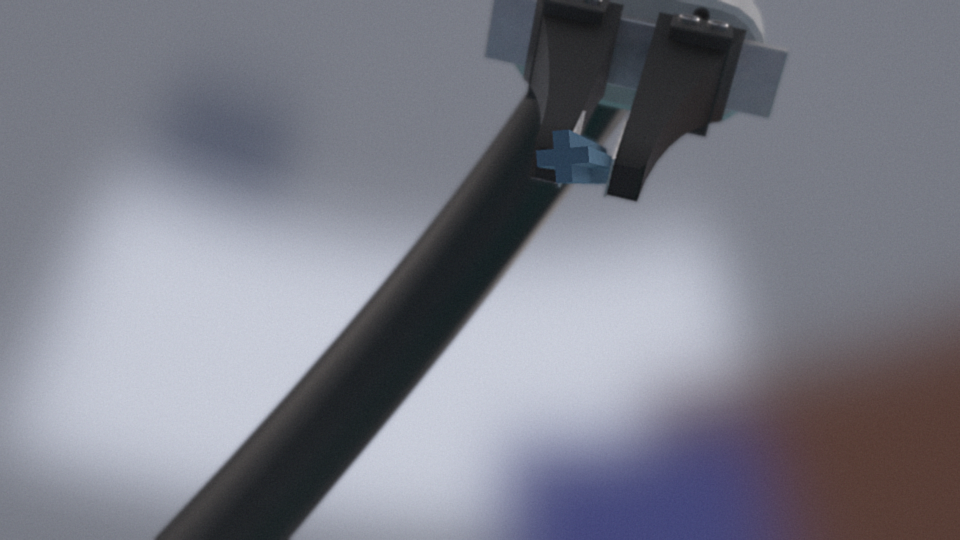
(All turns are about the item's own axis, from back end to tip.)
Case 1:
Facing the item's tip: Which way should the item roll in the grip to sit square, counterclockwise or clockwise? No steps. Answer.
clockwise

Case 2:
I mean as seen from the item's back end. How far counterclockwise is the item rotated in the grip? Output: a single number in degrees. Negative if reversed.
-17
